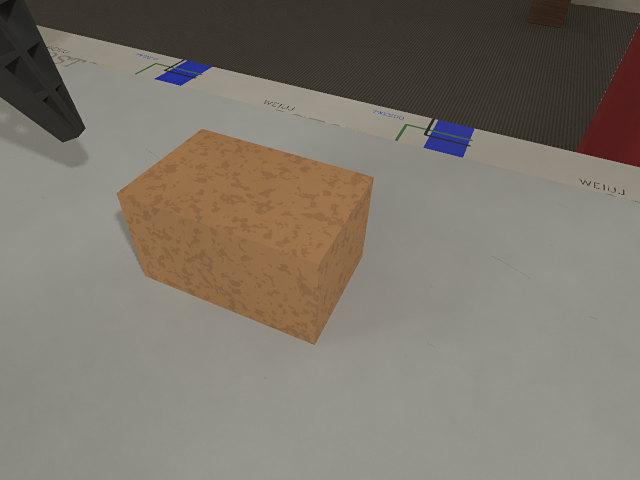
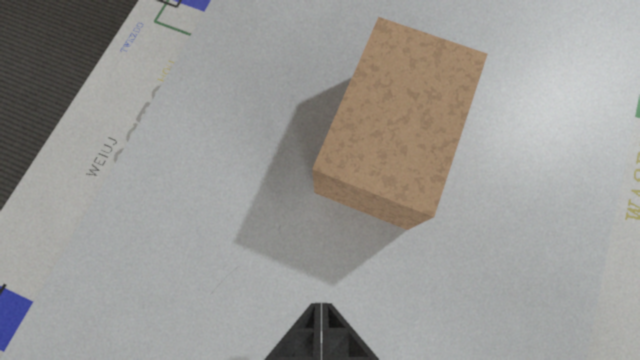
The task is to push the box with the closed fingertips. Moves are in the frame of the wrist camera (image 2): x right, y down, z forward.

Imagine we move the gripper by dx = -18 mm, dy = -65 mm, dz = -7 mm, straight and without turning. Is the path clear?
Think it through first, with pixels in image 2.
Path of the gripper's tip: [321, 313] to [270, 138]
Height above the table: 40 mm to 63 mm
Nothing is in the way.
Answer: Yes.

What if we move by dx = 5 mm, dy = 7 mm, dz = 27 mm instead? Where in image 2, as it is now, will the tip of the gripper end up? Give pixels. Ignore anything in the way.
[332, 307]

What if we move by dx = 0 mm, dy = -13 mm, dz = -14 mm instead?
[321, 290]

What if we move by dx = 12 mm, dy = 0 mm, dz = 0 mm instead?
[353, 313]

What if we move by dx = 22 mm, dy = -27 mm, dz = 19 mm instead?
[371, 233]

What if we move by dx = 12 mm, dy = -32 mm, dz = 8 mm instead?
[351, 226]
